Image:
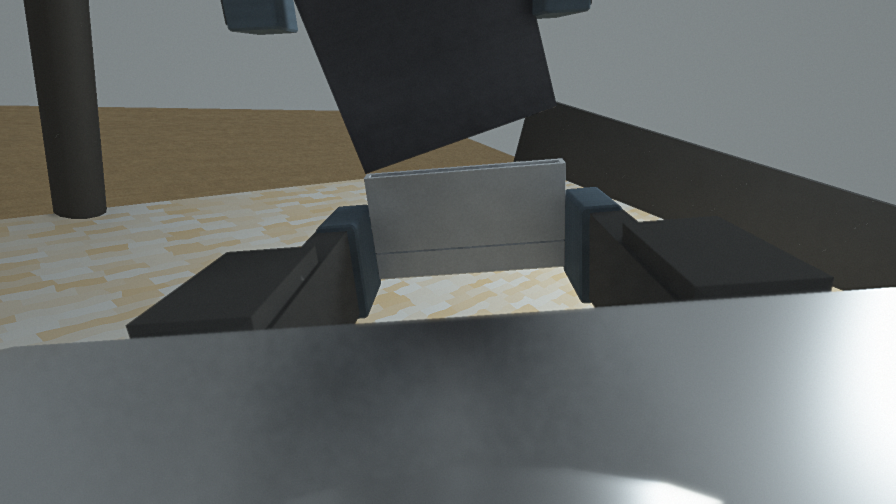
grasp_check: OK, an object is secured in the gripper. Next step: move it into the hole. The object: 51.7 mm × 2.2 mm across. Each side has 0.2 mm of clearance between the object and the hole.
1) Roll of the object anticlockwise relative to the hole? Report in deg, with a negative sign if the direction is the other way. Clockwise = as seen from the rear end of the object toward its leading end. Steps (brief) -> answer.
Across its leading end, its midline runs from (365, 173) to (555, 106)
Matched to the hole, that would run from (367, 170) to (558, 107)
So it's rolled about 7° anticlockwise
=> 7
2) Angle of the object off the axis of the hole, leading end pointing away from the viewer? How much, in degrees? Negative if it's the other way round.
1
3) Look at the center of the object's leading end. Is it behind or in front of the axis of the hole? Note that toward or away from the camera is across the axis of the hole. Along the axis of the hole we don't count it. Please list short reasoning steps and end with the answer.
Leading end at (460, 139), hole at (463, 168)
Gap along the axis ≈ 9.2 mm
Pushed straight in, it lands at (462, 174)
Its miss has a component of 6.3 px toward the viewer
Scale that way ≈ 0.92 px/mm
Offset = 6.3 / 0.92 = 6.8 mm
=> In front
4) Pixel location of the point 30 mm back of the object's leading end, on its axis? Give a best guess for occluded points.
(420, 17)
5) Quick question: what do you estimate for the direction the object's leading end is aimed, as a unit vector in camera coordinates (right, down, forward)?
[0.31, 0.86, 0.41]
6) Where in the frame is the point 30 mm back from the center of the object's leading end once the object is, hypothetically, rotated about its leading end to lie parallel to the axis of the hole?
(450, 10)
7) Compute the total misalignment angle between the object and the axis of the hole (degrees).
13°
